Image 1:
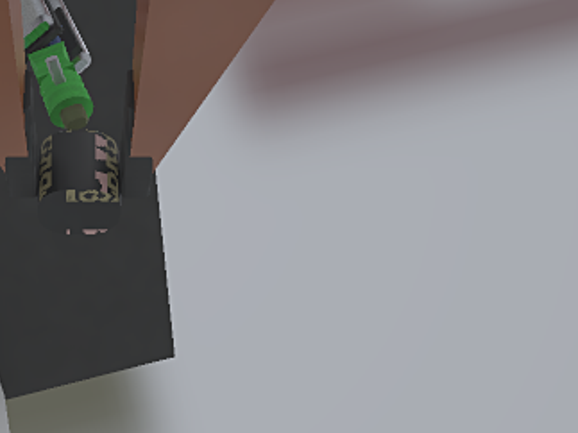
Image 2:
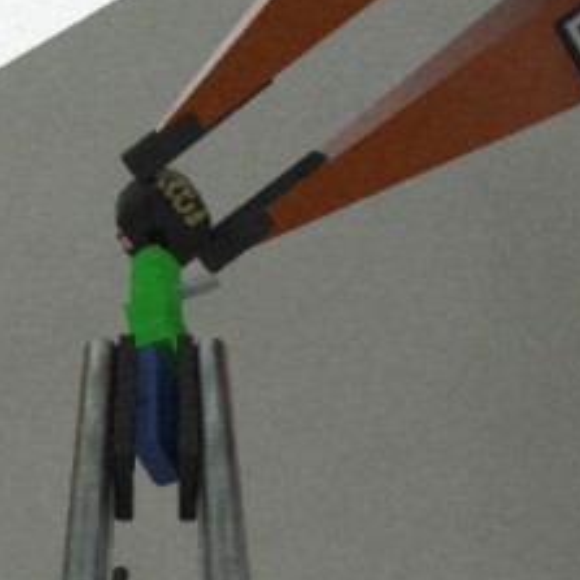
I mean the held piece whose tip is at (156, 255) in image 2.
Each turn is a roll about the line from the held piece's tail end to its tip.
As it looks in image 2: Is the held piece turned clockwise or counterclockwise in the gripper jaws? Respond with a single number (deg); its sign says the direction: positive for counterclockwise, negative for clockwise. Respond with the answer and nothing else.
+23

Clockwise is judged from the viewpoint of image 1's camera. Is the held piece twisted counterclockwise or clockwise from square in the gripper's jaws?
clockwise
